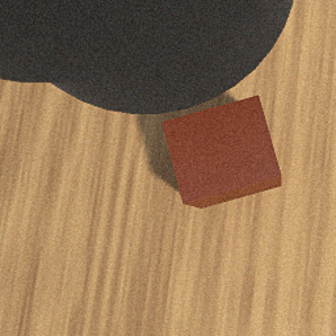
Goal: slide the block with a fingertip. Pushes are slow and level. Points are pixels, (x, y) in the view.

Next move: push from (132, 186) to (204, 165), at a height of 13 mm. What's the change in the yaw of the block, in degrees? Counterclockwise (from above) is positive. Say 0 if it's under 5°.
0
